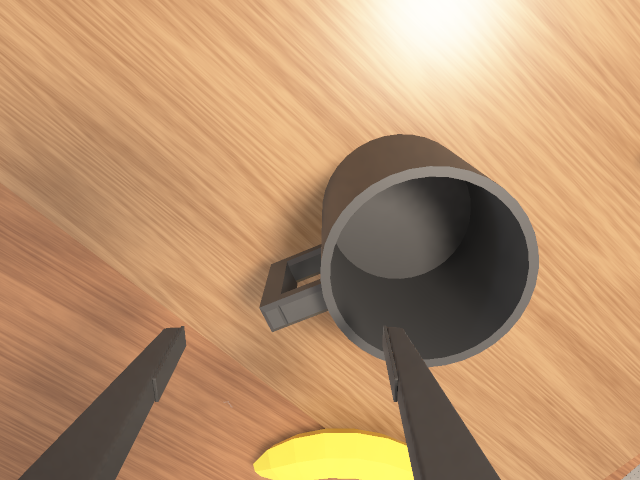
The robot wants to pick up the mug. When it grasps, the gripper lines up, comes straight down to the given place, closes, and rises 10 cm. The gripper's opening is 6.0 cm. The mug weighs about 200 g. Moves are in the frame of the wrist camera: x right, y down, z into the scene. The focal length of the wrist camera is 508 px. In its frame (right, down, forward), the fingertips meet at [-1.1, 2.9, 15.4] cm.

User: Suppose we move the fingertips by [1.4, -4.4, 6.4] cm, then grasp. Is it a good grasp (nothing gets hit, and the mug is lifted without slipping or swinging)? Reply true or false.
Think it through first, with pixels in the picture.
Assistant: Open fingertips: [256, 205] and [396, 204]
Their height above the table: 3.6 cm
Way in: clear.
The fingers overlap it by 4.4 cm from their tips.
Width at the pads: 0.6 cm
Once gripped, the pads press on it about 10° from head-on.
Weight: about 200 g
Center of mass: [396, 237], 3.3 cm horizontally from the middle of where it's gripped
The pads can hold that.
Answer: true

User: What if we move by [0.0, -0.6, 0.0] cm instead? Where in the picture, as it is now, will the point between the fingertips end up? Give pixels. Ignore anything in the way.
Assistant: [283, 316]

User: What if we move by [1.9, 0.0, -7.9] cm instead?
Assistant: [374, 436]
